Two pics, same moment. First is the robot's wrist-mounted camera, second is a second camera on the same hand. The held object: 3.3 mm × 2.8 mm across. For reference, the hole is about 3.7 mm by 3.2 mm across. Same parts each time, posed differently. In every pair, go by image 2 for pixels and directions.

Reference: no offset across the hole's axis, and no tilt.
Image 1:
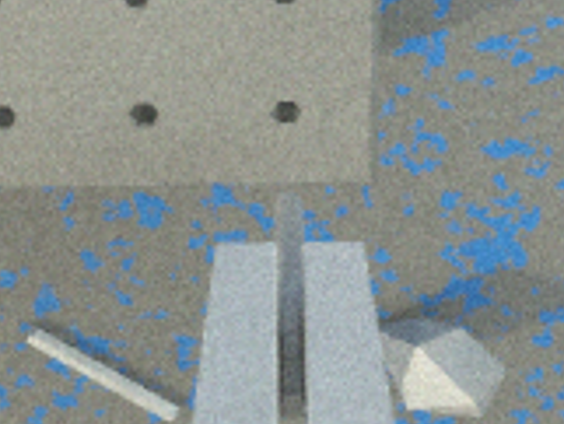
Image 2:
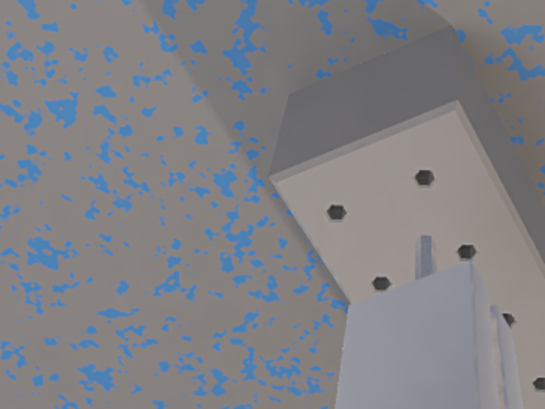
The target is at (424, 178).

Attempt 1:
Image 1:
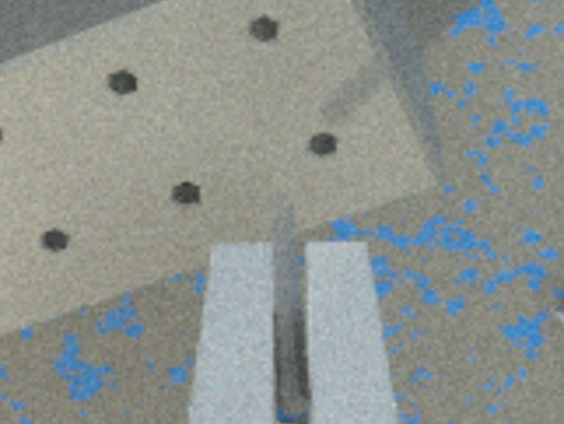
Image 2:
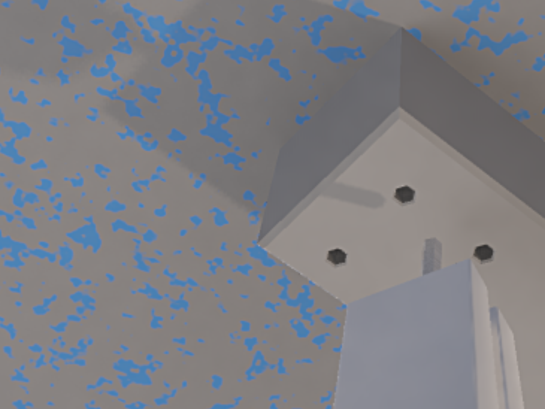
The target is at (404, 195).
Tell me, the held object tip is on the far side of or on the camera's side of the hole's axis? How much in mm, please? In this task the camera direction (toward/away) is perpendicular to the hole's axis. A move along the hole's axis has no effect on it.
3.8 mm to the far side
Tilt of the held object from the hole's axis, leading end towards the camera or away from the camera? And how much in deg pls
1 degree away
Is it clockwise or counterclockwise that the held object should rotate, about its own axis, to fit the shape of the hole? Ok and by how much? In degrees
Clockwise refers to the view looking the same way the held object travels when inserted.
4 degrees counterclockwise

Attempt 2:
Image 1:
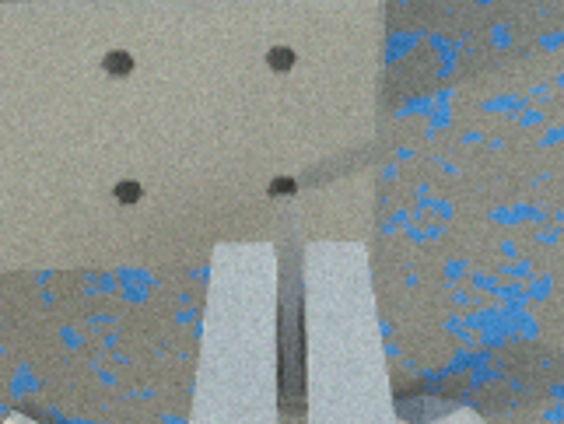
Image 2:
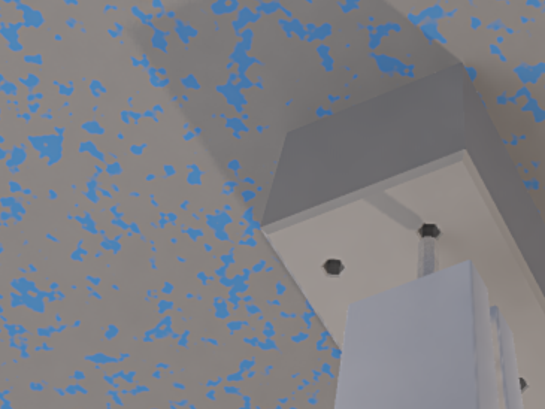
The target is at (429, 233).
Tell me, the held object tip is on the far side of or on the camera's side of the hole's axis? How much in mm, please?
0.0 mm
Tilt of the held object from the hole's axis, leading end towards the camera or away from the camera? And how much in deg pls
0 degrees
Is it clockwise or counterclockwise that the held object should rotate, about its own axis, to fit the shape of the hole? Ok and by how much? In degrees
0 degrees

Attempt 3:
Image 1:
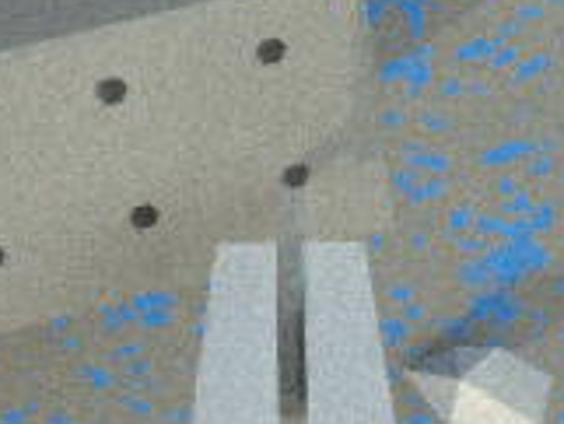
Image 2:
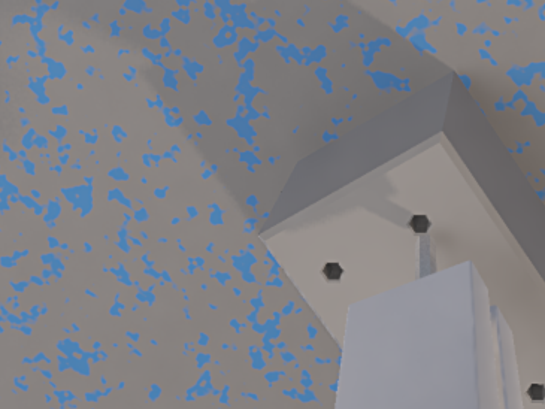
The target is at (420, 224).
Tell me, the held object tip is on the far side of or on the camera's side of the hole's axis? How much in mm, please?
1.0 mm to the far side
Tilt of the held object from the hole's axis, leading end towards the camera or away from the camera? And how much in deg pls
8 degrees towards
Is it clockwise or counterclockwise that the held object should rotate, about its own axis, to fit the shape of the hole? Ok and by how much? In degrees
2 degrees clockwise

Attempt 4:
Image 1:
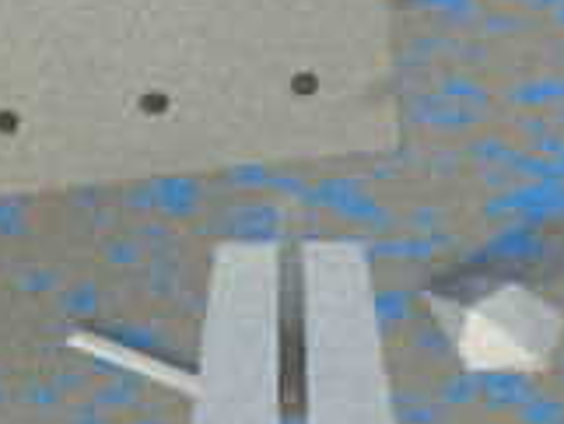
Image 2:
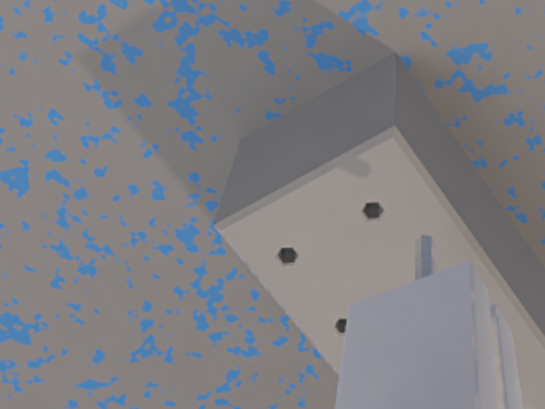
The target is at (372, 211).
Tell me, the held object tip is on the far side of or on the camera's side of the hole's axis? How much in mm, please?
1.4 mm to the camera's side
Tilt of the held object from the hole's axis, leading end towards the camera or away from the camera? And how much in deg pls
3 degrees towards
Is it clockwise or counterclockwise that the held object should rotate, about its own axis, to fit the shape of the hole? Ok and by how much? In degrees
6 degrees counterclockwise
